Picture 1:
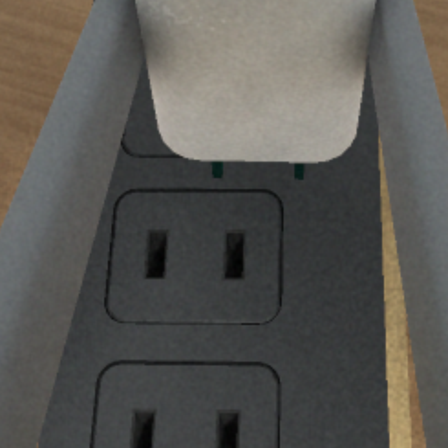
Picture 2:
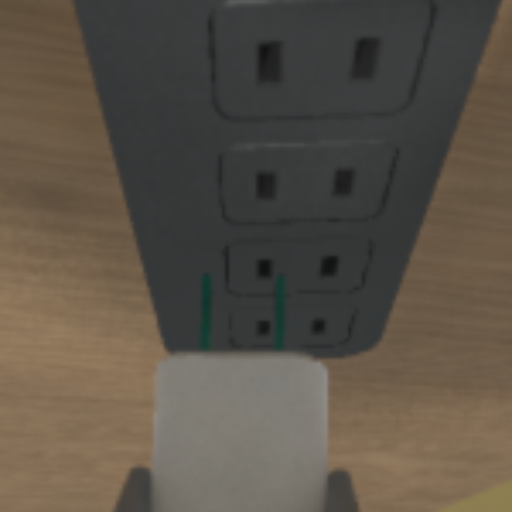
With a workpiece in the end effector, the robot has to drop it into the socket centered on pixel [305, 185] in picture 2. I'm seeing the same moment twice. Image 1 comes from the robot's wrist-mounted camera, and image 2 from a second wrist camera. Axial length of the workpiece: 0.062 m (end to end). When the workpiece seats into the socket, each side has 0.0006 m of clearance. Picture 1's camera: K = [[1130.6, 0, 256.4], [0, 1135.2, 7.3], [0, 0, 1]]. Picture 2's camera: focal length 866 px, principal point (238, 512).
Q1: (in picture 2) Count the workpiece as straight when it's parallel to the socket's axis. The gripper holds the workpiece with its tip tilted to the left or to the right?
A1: The tip is tilted to the right.
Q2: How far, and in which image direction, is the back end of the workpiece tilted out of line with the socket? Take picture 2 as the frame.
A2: 2.8° to the left
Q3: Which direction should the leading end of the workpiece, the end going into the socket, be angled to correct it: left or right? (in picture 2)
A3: left
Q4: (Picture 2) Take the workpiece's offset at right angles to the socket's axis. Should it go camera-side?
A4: Yes.
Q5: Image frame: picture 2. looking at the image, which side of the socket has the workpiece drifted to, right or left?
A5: left
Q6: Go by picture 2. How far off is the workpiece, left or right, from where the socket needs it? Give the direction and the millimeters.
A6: 11.1 mm left
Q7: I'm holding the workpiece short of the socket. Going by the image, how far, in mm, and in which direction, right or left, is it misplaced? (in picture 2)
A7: 11.1 mm, left
